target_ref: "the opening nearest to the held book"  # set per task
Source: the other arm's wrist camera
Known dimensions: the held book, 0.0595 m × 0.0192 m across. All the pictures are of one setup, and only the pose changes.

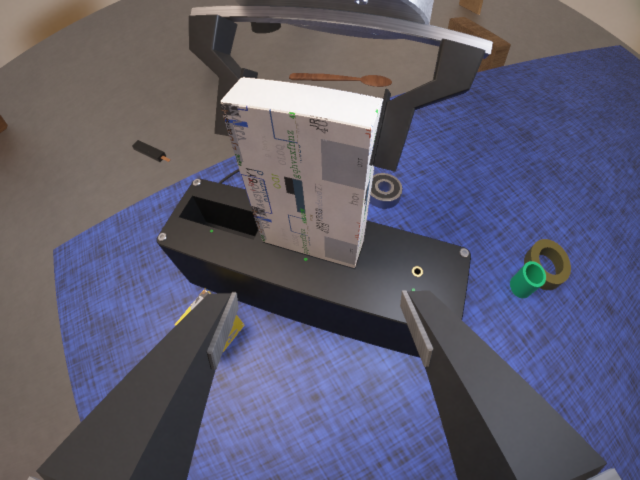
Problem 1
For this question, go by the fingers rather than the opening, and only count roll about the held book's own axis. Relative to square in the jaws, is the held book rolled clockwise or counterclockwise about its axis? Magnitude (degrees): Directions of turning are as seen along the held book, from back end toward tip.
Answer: 0°

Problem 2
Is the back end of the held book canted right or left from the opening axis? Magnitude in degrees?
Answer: 0°

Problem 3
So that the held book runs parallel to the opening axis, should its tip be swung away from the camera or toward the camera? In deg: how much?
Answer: 0°

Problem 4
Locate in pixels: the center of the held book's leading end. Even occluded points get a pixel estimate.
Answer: [312, 241]

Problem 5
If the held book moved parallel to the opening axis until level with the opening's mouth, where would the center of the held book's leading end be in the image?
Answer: [312, 242]

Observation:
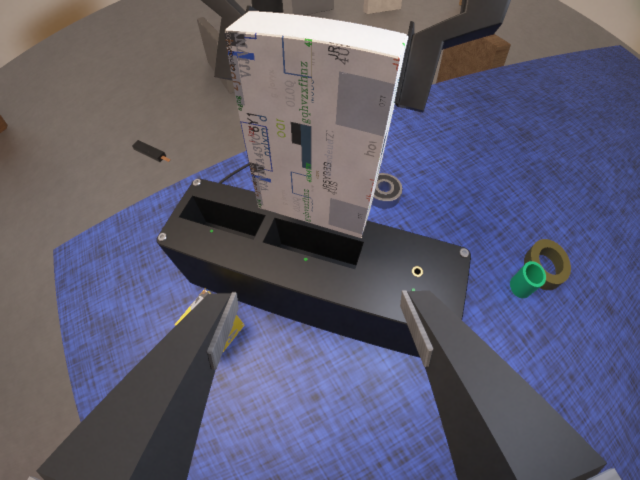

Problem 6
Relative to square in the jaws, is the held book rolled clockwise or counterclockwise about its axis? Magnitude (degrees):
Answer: 0°

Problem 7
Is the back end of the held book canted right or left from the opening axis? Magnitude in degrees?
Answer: 3° right

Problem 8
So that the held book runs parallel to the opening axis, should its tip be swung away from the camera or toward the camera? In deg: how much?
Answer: 1° toward

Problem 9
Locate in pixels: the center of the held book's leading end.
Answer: [314, 209]

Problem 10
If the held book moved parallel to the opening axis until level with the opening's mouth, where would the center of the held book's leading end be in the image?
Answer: [316, 235]

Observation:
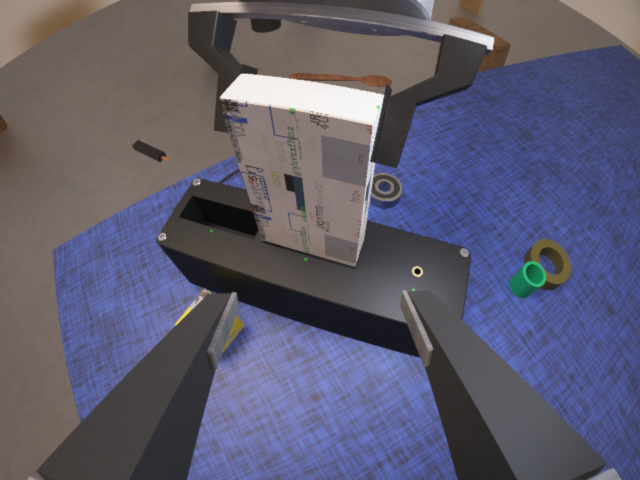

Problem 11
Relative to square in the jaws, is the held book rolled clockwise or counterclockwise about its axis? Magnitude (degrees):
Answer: 0°

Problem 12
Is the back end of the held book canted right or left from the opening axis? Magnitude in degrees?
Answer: 0°

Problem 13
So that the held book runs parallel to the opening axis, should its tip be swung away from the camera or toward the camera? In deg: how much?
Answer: 0°

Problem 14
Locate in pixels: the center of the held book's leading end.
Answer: [312, 240]

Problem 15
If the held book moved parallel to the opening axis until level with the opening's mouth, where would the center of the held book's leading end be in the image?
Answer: [312, 242]

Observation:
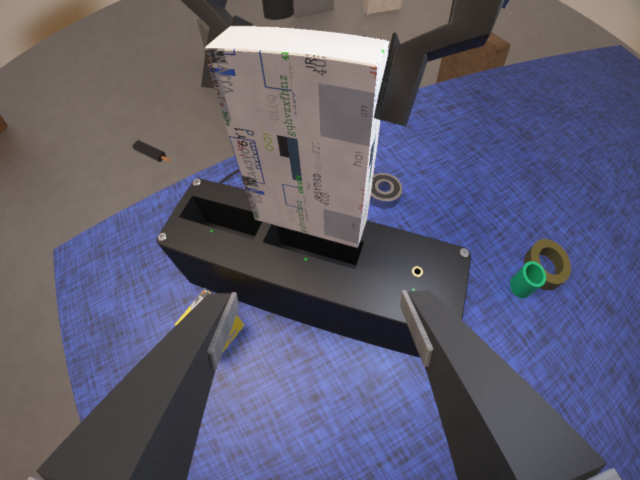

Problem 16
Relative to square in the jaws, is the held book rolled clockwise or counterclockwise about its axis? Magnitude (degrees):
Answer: 3° counterclockwise

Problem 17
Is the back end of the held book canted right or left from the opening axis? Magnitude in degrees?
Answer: 0°

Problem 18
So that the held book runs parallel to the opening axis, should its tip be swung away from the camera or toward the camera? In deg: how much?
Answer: 0°

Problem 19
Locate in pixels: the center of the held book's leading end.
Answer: [310, 219]

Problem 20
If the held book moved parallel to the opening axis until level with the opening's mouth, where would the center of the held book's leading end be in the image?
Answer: [312, 242]

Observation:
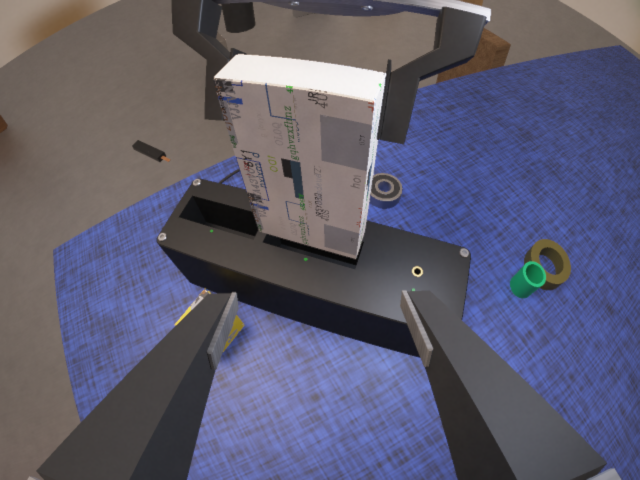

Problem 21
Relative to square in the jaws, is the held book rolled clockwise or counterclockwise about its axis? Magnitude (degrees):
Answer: 5° clockwise

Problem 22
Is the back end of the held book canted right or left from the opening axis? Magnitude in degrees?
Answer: 0°

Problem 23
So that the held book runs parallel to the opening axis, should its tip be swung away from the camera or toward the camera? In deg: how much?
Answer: 0°

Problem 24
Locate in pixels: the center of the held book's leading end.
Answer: [311, 231]

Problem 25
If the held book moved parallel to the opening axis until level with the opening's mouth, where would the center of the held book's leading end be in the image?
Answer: [312, 242]
